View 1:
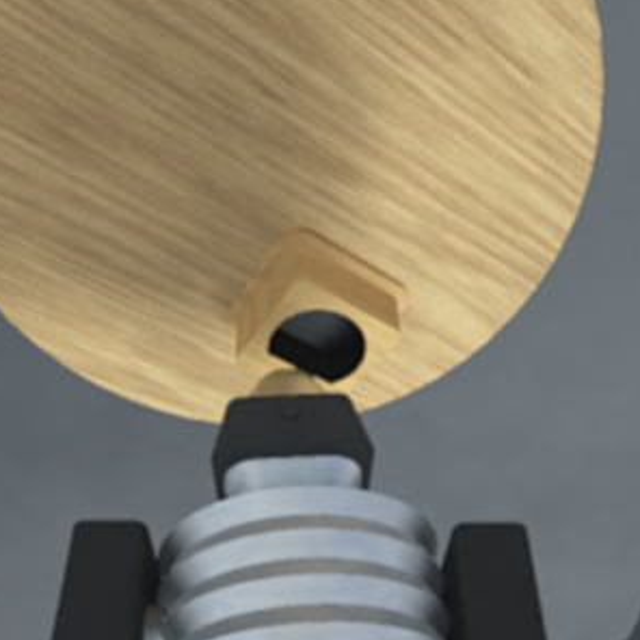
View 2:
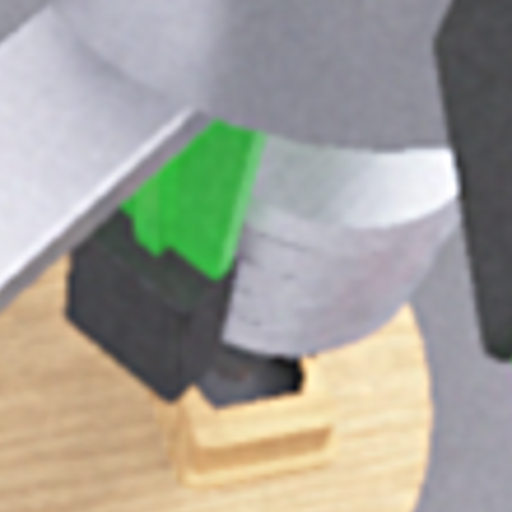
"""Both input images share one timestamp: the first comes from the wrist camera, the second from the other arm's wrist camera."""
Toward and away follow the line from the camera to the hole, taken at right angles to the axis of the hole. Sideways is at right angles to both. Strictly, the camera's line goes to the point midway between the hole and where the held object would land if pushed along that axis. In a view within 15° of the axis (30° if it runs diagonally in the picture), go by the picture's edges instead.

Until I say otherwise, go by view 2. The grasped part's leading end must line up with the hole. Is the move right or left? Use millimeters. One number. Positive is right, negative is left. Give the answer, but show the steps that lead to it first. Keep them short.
Tip at [219, 336], hole at [248, 370]
Gap along the axis ≈ 13.2 mm
Pushed straight in, it lands at [207, 378]
Its miss has a component of 36.8 px left
Scale that way ≈ 6.61 px/mm
Offset = 36.8 / 6.61 = 5.6 mm
=> +5.6
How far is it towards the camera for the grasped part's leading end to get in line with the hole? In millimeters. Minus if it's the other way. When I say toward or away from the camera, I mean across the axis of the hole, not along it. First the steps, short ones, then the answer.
View 2: tip at [219, 336], hole at [248, 370]
View 1: tip at [286, 389], hole at [317, 350]
Let g be the gap along the axis, d the offset away from view 2's camera, and s the offset to the right in view 2
s ≈ -5.6 mm
In view 2 it looks 3.3 mm out along the axis: 0.5 g + 0.86 d + 0.02 s = 3.3
In view 1 it looks 6.1 mm out along the axis: 0.68 g - 0.26 d + 0.69 s = 6.1
Solving: g = 13.2 mm, d = -3.7 mm
=> -3.7
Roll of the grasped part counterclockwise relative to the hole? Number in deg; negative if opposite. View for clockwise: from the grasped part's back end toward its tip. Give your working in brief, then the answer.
Across its tip, its midline runs from [198, 318] to [240, 354]
Matched to the hole, that would run from [211, 312] to [227, 360]
So it's rolled about 33° counterclockwise
=> +33
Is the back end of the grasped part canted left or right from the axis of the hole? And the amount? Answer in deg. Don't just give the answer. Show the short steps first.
Tip at [219, 336]
30 mm back along its center line: [268, 230]
If it were straight, that would be at [252, 227]
The difference has a component of 17.1 px right
At about 7.54 px/mm, that's 17.1 / 7.54 = 2.3 mm
Its back end leans asin(2.3 / 30) = 4° that way, so its tip points left
=> right, 4°
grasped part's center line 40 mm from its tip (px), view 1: [301, 604]
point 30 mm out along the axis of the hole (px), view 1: [322, 482]
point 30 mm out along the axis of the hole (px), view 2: [281, 269]
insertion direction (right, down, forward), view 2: [-0.02, 0.62, 0.79]
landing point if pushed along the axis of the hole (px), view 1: [285, 334]
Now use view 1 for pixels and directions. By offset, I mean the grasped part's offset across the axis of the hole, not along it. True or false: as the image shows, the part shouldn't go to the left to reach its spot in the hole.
True
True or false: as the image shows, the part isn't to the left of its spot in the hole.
False
